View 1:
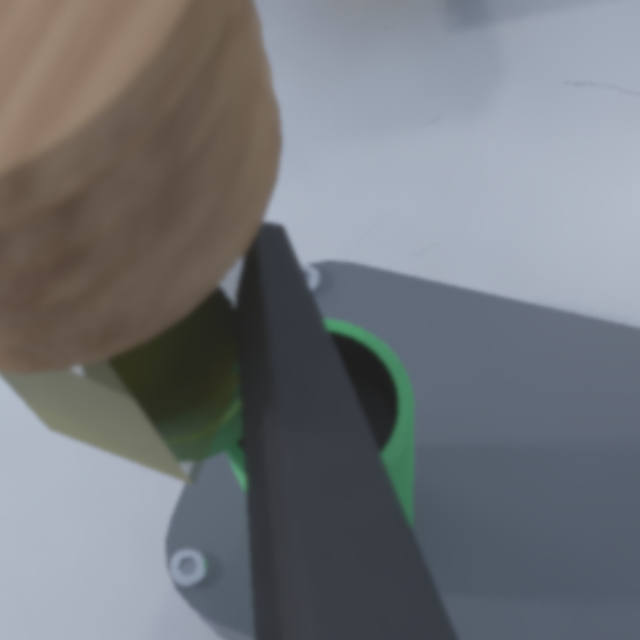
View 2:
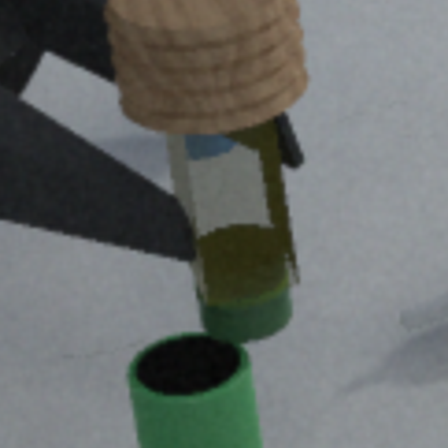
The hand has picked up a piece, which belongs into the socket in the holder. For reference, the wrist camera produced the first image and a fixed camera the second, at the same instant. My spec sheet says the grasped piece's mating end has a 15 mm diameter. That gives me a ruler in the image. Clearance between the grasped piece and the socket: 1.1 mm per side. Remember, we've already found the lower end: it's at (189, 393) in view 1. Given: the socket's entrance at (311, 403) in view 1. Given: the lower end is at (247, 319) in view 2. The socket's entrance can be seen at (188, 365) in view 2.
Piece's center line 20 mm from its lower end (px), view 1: (139, 307)
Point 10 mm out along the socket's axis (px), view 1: (302, 362)
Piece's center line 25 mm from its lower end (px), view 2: (227, 182)
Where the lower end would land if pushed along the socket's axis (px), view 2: (249, 335)
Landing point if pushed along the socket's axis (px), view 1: (195, 405)

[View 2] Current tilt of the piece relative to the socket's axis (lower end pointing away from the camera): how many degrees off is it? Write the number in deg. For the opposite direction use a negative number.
-2

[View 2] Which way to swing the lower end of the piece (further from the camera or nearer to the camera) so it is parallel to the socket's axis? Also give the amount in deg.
2 degrees further

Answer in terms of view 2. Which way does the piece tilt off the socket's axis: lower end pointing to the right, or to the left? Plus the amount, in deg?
0 degrees

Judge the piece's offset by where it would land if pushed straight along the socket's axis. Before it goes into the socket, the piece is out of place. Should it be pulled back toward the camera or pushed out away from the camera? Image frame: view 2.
Pulled back

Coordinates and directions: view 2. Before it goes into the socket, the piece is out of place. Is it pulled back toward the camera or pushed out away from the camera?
Pushed out

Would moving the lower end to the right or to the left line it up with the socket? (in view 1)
Right

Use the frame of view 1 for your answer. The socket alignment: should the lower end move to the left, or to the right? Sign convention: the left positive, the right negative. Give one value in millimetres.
-11
